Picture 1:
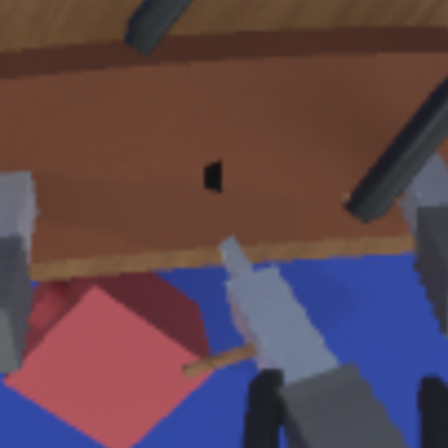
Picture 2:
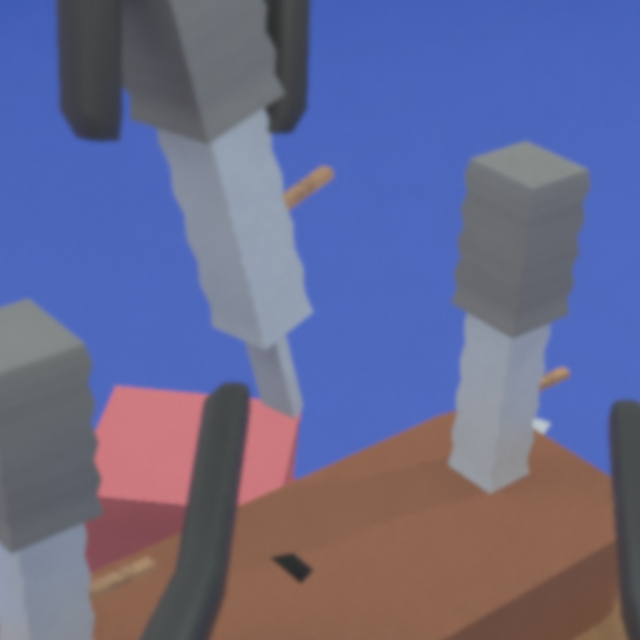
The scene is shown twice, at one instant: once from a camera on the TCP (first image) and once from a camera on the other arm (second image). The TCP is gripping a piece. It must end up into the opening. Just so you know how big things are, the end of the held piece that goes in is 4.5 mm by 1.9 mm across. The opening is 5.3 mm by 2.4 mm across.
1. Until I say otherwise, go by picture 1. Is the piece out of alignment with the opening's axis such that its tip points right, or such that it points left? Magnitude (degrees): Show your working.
Tip at (228, 251)
30 mm back along its center line: (313, 394)
If it were straight, that would be at (248, 393)
The difference has a component of 64.8 px right
At about 9.54 px/mm, that's 64.8 / 9.54 = 6.8 mm
Its back end leans asin(6.8 / 30) = 13° that way, so its tip points left
Answer: 13 degrees left
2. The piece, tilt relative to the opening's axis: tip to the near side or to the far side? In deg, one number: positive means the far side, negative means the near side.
-4
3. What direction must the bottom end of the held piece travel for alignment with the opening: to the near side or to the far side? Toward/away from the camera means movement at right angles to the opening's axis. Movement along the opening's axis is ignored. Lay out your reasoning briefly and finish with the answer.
Picture 1: tip at (228, 251), opening at (213, 177)
Picture 2: tip at (285, 407), opening at (294, 565)
Let g be the gap along the axis, d the offset away from picture 1's camera, and s the offset to the right in picture 1
s ≈ 0.6 mm
In picture 1 it looks 9.7 mm out along the axis: 0.43 g + 0.9 d = 9.7
In picture 2 it looks 15.3 mm out along the axis: 0.76 g + 0.47 d - 0.45 s = 15.3
Solving: g = 19.6 mm, d = 1.4 mm
Answer: near side
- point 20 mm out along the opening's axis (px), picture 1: (222, 244)
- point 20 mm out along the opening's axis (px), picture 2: (299, 408)
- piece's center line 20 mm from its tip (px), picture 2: (240, 232)
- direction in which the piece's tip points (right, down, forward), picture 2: [0.16, 0.72, 0.67]
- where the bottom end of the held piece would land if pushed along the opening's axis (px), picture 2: (281, 562)
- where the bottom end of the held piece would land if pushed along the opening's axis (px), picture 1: (218, 184)
